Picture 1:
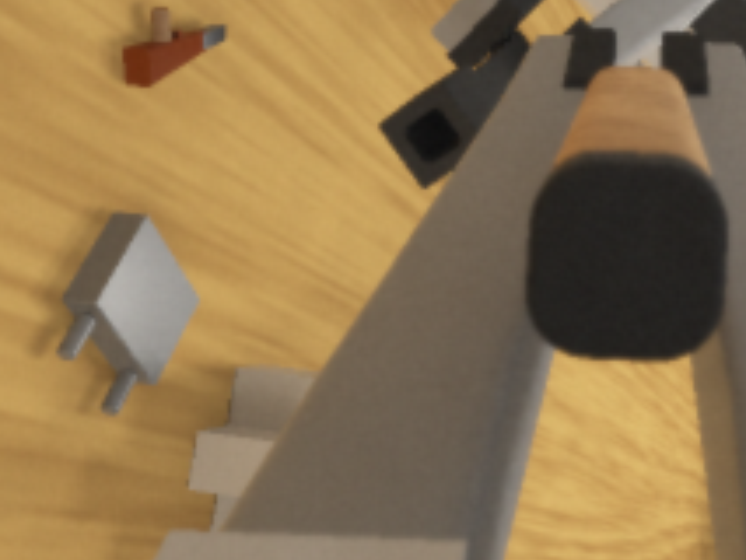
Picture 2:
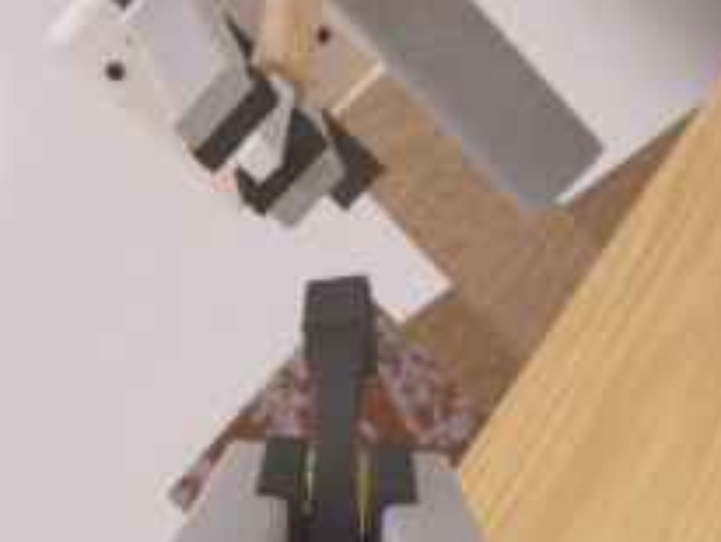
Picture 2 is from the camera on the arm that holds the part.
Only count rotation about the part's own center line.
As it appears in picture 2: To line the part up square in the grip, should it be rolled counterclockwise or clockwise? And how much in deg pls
12° clockwise
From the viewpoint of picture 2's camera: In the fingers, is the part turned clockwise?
no
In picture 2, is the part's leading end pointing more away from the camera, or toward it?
away
